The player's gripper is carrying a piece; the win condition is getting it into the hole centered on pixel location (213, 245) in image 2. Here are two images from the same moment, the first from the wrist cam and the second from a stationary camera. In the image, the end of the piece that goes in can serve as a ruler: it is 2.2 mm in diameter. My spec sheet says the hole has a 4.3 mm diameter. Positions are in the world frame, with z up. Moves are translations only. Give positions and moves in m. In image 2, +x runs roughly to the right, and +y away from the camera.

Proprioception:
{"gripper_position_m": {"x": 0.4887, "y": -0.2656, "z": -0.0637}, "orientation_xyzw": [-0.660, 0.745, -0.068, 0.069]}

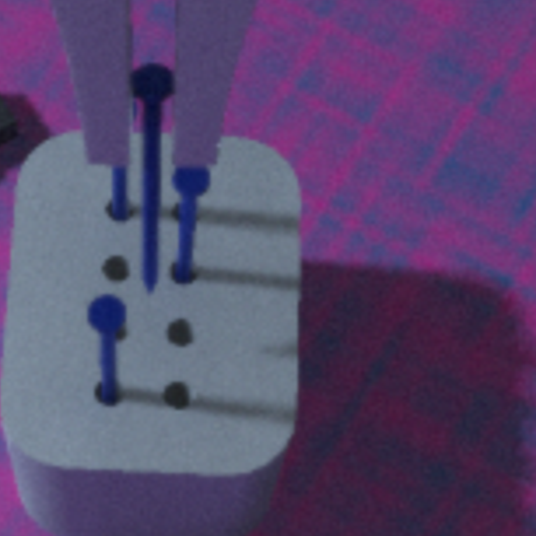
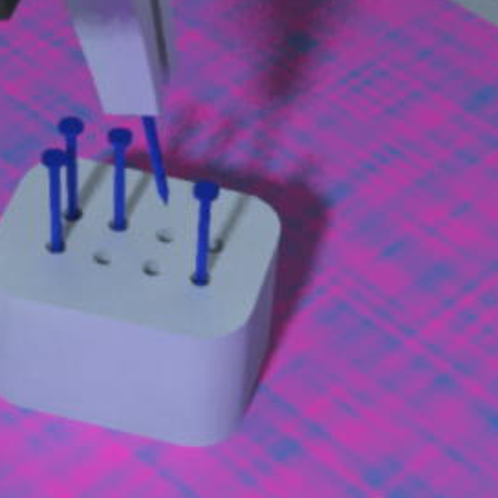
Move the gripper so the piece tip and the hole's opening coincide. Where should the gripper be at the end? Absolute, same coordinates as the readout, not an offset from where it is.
{"x": 0.4979, "y": -0.2623, "z": -0.0757}
